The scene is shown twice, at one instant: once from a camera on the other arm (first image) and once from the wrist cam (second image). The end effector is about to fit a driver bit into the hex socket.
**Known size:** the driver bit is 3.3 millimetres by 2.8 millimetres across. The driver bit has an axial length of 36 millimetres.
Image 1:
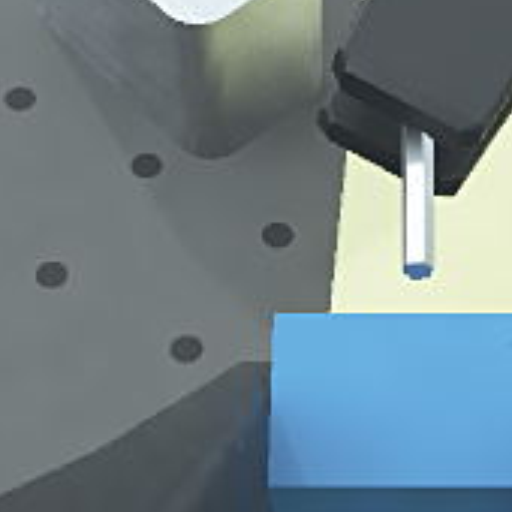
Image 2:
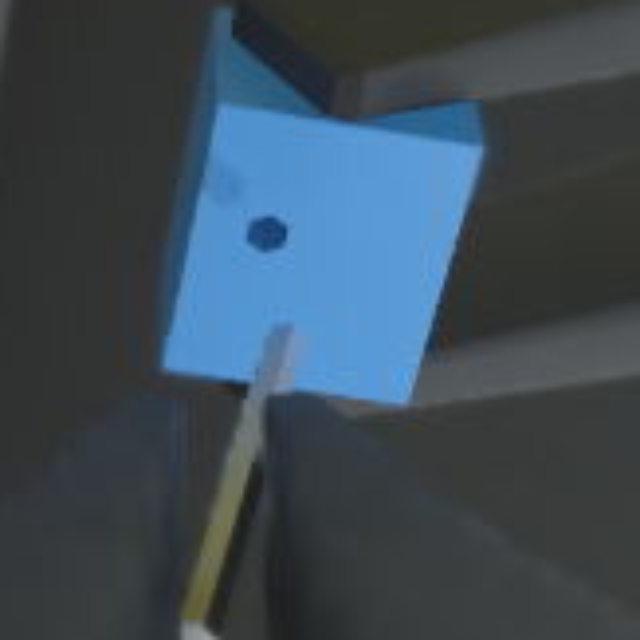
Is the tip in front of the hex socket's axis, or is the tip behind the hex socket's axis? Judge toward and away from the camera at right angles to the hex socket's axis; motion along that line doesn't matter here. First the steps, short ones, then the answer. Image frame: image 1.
Image 1: tip at [418, 271], hex socket at [442, 383]
Image 2: tip at [285, 339], hex socket at [267, 234]
Let g be the gap along the axis, d the offset away from image 1's camera, and s the offset to the right in image 1
s ≈ -2.2 mm
In image 1 it looks 10.7 mm out along the axis: 0.91 g - 0.41 d = 10.7
In image 2 it looks 1.0 mm across the axis (right is positive): -0.97 d + 0.25 s = 1.0
Solving: g = 11.0 mm, d = -1.6 mm
=> in front
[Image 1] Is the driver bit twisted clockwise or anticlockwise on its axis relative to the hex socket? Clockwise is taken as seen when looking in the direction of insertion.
clockwise
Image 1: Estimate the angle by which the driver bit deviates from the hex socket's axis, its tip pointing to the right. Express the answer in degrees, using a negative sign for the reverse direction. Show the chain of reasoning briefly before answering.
Tip at [418, 271]
10 mm back along its center line: [418, 192]
If it were straight, that would be at [418, 180]
The difference has a component of 0.3 px to the left
At about 10.19 px/mm, that's 0.3 / 10.19 = 0.0 mm
Its tail end leans asin(0.0 / 10) = 0° that way
=> 0
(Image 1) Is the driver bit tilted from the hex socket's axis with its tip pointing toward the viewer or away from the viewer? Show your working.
Tip at [418, 271]
10 mm back along its center line: [418, 192]
If it were straight, that would be at [418, 180]
The difference has a component of 10.4 px away from the viewer
At about 5.21 px/mm, that's 10.4 / 5.21 = 2.0 mm
Its tail end leans asin(2.0 / 10) = 12° that way, so its tip points toward the viewer
=> toward
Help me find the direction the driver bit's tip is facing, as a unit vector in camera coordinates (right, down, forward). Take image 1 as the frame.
[0.00, 0.84, -0.55]
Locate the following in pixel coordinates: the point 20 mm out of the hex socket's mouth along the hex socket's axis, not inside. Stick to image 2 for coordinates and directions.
[274, 382]
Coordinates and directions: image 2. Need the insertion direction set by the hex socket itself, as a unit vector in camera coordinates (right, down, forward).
[-0.02, -0.64, 0.77]
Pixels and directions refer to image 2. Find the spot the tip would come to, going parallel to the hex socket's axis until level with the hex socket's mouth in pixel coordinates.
[281, 260]
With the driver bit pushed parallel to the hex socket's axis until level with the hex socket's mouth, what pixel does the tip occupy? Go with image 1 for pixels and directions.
[418, 376]
